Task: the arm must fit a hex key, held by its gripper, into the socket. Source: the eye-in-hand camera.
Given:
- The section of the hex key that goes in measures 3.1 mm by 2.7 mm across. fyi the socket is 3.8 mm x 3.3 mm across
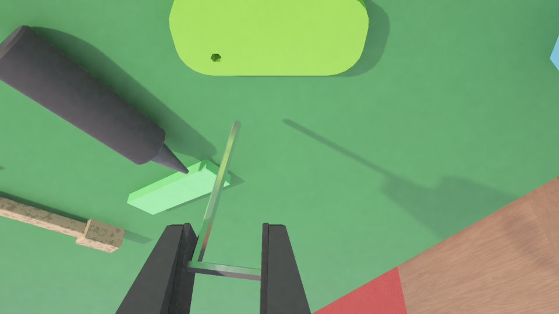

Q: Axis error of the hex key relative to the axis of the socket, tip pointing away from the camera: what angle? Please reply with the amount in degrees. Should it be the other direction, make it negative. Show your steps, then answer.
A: If it were straight, the hex key would be seen about 48° from end-on
It's seen about 45° from end-on
Its tail end leans 48 - 45 = 3° toward the camera, so its tip points away from the camera
Answer: 3
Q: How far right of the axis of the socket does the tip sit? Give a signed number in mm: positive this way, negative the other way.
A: 10.1
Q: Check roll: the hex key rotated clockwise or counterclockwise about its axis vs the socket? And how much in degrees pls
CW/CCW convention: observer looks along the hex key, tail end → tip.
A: Unclear from this view: somewhere between 15° clockwise and 16° counterclockwise. A closer look or another angle would help.
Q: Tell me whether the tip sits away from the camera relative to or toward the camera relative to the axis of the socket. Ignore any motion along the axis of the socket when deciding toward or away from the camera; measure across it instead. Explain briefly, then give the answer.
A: Tip at (237,122), socket at (216,58)
Gap along the axis ≈ 7.3 mm
Pushed straight in, it lands at (238,108)
Its miss has a component of 46.0 px away from the camera
Scale that way ≈ 2.12 px/mm
Offset = 46.0 / 2.12 = 21.7 mm
Answer: away
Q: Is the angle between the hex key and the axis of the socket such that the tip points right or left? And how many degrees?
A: right, 8°
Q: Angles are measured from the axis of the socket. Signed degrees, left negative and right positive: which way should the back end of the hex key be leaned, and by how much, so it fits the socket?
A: +8°
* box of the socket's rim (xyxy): [210, 53, 221, 62]
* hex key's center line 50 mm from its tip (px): (200,247)
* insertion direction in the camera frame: [0.00, -0.81, 0.59]
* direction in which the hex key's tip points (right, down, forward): [0.12, -0.74, 0.66]
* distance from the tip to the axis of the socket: 23.9 mm
